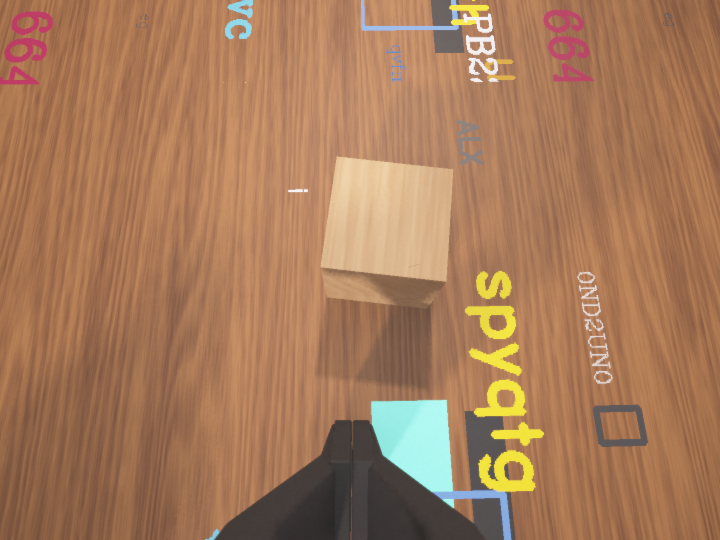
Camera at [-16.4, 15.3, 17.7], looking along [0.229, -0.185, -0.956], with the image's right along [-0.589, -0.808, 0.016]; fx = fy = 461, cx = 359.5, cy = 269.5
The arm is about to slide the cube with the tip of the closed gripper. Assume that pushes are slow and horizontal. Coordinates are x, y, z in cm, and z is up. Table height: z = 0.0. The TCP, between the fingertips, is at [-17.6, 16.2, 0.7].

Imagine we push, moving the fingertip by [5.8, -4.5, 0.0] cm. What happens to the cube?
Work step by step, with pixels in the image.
The push goes from [351, 458] to [359, 254].
In the image, it goes mostly up.
The center of mass is at [385, 238]. Projected to the push's height, it's at [382, 250].
The push's line passes left of the center of mass.
Pushing up, left of the center of mass, turns it clockwise.
Answer: It slides, and turns clockwise by about 25° (seen from above).

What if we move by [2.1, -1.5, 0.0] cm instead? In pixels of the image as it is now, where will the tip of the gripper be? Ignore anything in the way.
[351, 381]

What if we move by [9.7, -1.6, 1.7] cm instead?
[231, 202]
